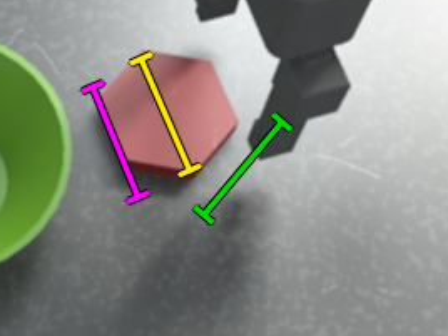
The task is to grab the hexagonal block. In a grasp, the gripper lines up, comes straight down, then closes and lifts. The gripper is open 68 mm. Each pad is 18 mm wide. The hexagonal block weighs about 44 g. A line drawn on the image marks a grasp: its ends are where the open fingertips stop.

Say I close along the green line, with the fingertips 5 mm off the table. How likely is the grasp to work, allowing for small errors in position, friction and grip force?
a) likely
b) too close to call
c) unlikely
c
